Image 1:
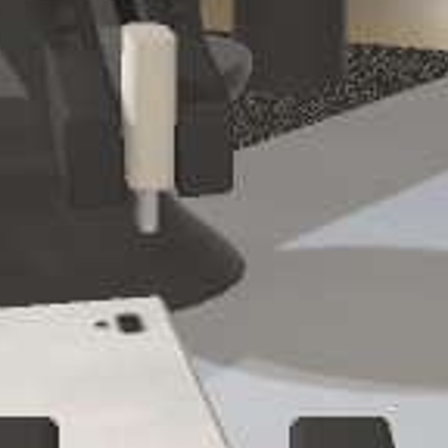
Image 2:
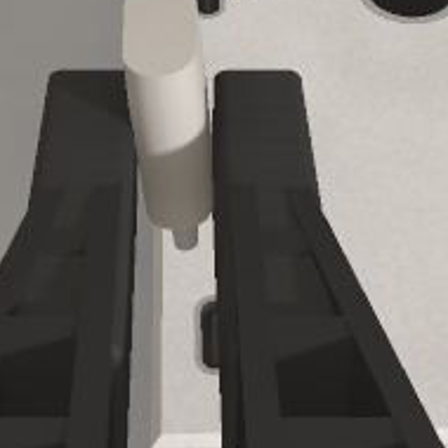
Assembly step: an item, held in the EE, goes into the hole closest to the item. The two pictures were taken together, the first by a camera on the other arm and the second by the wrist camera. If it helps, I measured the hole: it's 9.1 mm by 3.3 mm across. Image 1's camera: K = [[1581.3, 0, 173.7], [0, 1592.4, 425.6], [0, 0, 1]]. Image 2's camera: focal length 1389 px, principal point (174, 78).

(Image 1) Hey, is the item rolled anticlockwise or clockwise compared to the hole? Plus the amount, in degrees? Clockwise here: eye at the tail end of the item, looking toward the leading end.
0°
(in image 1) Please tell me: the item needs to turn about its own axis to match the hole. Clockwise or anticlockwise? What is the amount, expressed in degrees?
0°
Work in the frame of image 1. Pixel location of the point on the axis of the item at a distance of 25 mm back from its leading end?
(148, 55)
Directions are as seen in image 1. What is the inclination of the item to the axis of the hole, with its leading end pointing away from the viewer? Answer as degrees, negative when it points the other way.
1
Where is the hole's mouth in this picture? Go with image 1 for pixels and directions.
(130, 323)
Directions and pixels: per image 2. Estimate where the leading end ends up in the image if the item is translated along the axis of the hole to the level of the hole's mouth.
(191, 310)
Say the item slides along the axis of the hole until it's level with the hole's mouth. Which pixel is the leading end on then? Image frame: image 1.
(150, 328)
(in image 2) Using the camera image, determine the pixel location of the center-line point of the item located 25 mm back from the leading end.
(162, 47)
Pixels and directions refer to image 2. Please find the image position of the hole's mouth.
(215, 334)
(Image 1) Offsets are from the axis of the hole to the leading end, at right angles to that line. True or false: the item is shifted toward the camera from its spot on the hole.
True
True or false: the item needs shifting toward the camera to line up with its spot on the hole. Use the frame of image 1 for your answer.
False
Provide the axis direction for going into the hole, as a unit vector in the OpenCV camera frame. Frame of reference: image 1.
[0.03, 0.92, 0.39]
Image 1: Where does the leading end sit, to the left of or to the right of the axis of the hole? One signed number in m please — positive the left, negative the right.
-0.003
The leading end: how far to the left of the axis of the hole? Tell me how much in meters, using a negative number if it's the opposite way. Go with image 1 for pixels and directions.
-0.003
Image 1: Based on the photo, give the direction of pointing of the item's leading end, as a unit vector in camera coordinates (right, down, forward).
[-0.02, 0.91, 0.40]
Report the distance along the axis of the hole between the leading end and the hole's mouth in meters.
0.016 m
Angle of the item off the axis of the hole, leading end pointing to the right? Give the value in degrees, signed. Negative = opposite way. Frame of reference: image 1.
-3
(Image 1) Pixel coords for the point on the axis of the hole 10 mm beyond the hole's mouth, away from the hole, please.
(127, 261)
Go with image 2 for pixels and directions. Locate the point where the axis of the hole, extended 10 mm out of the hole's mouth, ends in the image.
(213, 281)
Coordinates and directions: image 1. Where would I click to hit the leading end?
(146, 225)
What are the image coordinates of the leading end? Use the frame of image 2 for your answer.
(186, 220)
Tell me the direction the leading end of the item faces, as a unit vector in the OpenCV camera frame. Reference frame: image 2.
[0.09, 0.71, 0.70]
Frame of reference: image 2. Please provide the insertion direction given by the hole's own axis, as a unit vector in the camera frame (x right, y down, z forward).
[0.04, 0.69, 0.72]
